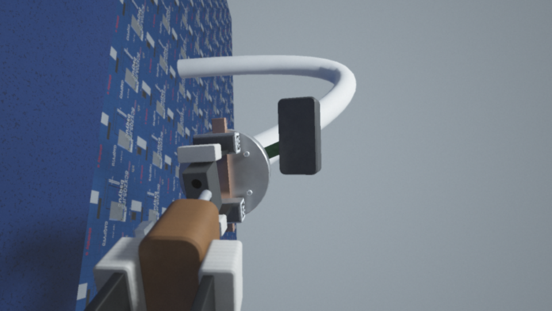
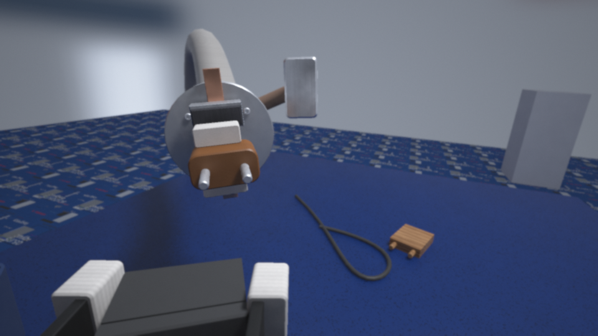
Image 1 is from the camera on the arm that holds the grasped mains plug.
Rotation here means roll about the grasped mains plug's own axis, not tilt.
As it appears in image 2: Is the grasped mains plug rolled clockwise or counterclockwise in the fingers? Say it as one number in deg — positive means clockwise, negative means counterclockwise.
0
